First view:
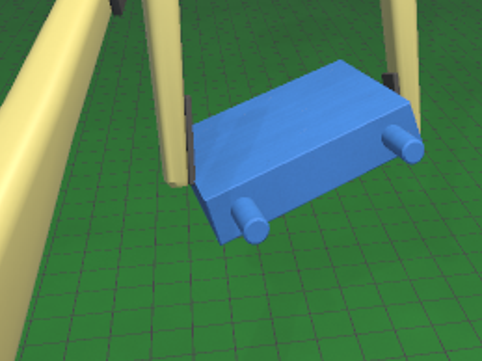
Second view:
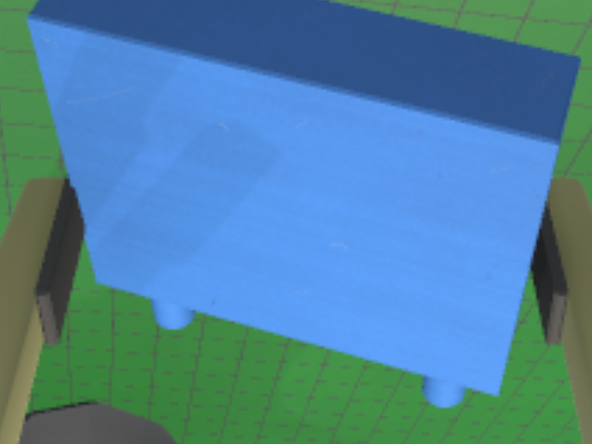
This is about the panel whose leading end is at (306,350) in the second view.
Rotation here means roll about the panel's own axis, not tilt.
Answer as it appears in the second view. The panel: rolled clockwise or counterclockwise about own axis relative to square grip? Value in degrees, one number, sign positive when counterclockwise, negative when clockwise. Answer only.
-18
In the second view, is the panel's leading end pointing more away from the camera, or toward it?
Away
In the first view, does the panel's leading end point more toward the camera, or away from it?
Toward
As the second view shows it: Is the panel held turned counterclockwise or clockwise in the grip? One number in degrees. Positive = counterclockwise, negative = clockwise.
-18
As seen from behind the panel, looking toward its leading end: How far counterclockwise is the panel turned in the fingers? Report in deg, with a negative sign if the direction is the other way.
-18
